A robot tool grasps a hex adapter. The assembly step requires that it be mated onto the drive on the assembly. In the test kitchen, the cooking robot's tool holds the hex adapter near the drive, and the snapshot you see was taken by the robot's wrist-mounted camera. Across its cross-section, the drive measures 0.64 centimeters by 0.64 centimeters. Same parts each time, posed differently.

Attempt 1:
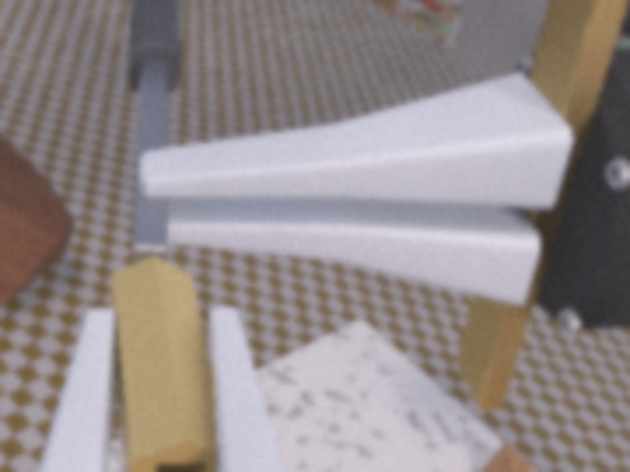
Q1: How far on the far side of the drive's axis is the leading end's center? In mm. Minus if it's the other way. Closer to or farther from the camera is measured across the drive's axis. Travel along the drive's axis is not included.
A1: -2.5
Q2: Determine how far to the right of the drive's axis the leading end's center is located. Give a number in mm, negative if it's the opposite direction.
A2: 0.0
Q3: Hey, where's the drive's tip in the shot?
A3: (150, 261)

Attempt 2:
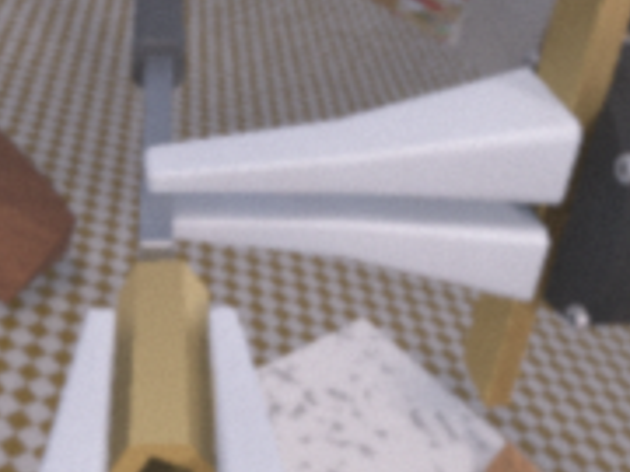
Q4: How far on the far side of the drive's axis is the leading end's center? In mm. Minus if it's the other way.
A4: -1.1
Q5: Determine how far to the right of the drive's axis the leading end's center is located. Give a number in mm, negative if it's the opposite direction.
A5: 1.2
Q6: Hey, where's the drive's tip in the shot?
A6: (155, 257)

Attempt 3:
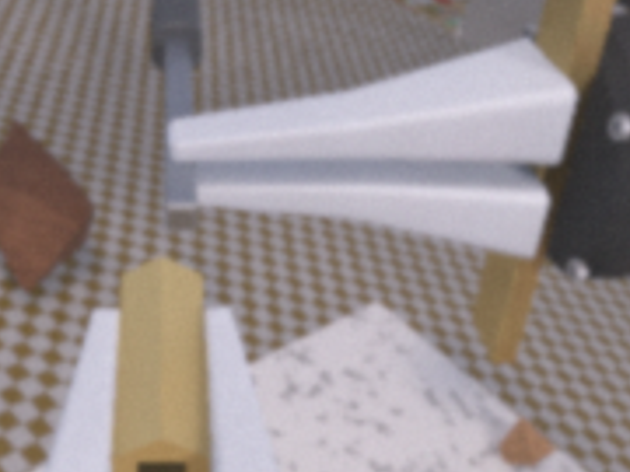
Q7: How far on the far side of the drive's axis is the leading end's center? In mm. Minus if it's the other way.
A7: -2.5
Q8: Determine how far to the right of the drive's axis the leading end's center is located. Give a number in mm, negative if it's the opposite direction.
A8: -3.6
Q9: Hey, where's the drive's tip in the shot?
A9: (181, 219)

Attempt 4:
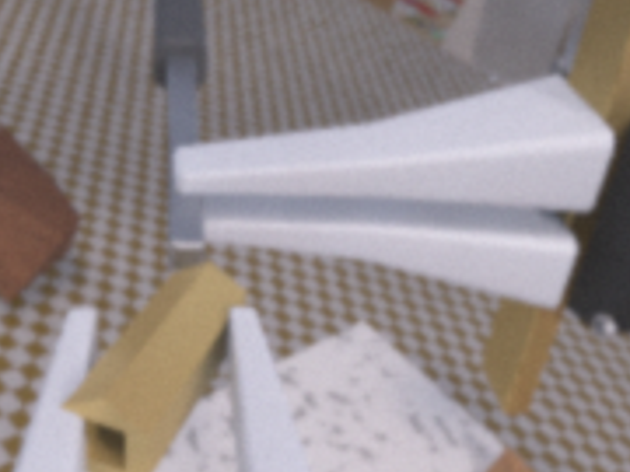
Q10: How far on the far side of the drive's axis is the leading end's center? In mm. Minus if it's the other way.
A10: 0.6
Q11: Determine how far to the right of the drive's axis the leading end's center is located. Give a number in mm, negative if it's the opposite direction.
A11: 3.4
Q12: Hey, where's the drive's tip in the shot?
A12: (186, 258)

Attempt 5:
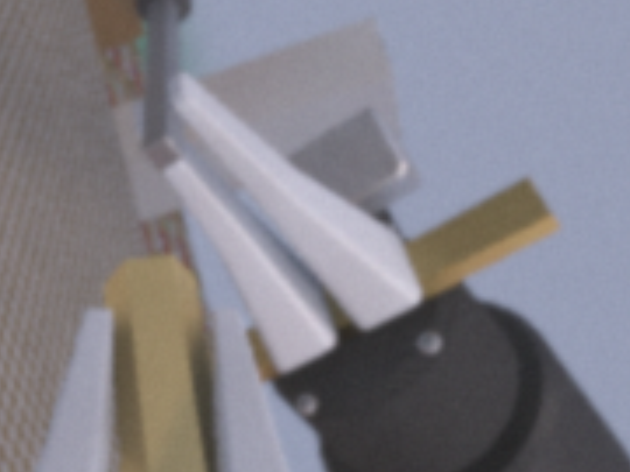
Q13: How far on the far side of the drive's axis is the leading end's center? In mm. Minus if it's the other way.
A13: 1.8
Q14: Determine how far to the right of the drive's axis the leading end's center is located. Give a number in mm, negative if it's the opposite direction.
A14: -2.3
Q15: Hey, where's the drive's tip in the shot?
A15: (163, 155)

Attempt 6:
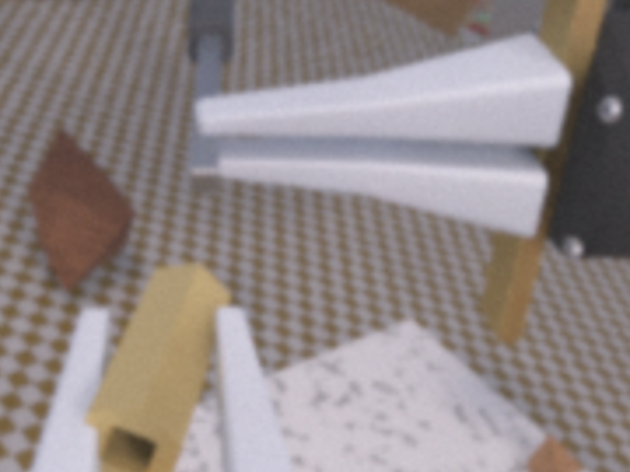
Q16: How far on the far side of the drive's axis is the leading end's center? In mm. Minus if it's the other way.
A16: -3.5
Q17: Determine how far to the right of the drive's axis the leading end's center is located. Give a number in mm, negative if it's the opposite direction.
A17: -1.9
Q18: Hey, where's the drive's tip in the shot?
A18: (203, 183)

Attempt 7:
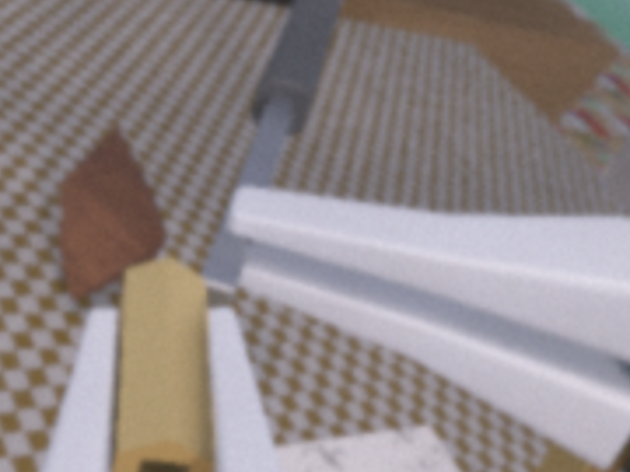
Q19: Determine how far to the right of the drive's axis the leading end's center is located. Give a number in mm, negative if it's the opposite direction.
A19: -8.4
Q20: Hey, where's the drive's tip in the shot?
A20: (212, 299)

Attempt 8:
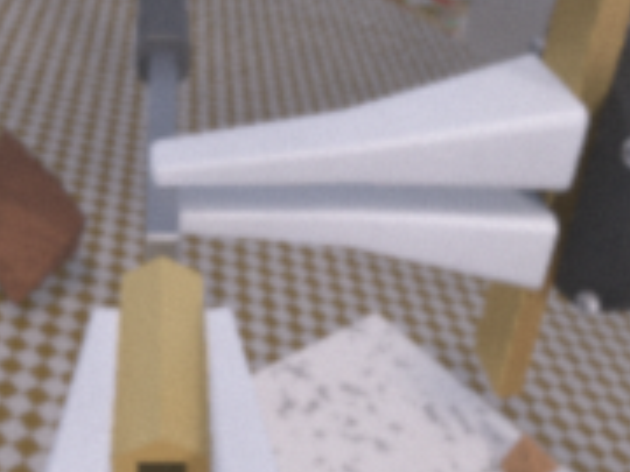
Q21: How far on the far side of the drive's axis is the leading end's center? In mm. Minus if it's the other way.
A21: 0.0
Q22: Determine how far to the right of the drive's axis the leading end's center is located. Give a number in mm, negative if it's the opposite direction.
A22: 0.0
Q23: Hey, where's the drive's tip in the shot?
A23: (162, 250)
